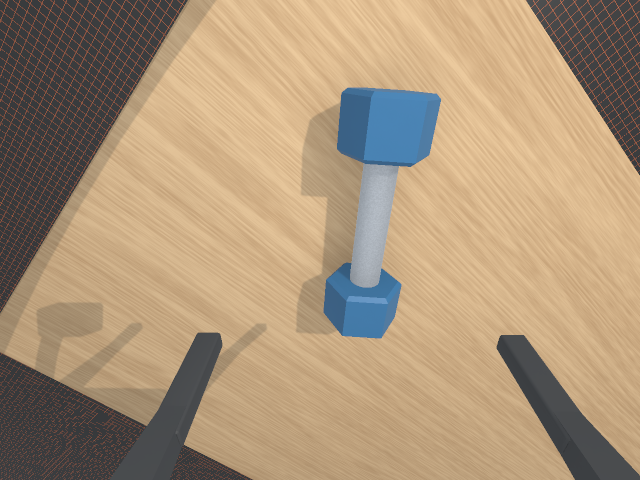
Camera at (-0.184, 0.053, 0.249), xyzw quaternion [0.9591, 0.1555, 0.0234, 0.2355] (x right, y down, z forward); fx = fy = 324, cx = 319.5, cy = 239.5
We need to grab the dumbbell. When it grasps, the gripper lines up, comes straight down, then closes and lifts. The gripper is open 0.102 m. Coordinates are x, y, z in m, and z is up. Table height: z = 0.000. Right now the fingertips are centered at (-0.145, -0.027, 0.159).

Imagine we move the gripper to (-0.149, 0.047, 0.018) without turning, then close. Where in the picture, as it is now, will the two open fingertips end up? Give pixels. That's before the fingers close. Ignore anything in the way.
(299, 102) and (456, 100)

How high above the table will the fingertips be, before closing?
0.018 m

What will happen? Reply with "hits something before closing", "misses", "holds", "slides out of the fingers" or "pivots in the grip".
pivots in the grip

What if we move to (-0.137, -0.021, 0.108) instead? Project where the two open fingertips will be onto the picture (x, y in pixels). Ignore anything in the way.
(270, 261) and (472, 261)

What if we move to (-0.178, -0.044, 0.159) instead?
(132, 347) and (397, 350)

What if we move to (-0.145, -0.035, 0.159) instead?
(218, 352) and (486, 354)

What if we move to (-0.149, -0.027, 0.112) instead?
(243, 269) and (448, 269)

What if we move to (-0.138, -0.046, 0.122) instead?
(251, 316) and (456, 317)

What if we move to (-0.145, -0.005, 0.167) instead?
(226, 308) and (547, 310)

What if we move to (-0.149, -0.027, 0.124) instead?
(235, 282) and (455, 283)

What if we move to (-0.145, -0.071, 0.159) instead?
(204, 409) and (440, 413)
